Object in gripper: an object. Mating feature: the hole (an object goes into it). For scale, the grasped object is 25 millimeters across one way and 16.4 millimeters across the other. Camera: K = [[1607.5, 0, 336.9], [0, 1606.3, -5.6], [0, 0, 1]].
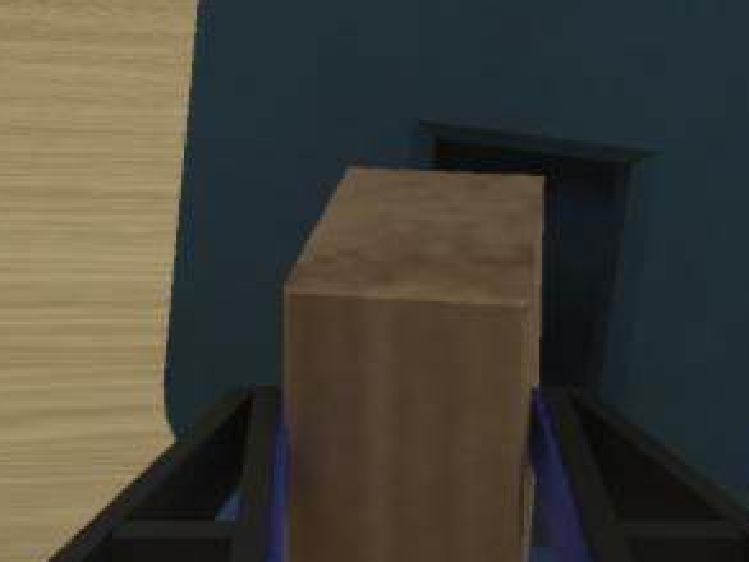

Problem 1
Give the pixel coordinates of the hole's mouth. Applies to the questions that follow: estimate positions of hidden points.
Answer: [513, 299]
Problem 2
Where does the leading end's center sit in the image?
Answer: [443, 312]
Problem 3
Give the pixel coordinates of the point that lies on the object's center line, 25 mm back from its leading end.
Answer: [409, 443]
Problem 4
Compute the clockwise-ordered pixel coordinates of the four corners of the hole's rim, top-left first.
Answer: [433, 144], [634, 171], [592, 450], [399, 420]
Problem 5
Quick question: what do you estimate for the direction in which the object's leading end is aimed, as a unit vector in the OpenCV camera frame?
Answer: [0.16, -0.17, 0.97]
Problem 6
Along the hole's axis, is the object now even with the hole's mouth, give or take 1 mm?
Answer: No
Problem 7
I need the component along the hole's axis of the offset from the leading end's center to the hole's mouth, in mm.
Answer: 5.6 mm
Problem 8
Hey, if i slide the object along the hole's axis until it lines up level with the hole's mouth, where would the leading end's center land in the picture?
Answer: [447, 289]
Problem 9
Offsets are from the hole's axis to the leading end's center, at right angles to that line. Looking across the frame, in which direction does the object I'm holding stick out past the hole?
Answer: To the left.
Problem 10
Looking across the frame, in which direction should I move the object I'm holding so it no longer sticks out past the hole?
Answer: To the right.
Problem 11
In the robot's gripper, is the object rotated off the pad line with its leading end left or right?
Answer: Right
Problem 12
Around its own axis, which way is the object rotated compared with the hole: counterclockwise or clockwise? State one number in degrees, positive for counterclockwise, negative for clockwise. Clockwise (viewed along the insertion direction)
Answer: 6
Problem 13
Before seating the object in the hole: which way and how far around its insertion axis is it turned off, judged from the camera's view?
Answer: counterclockwise 6°
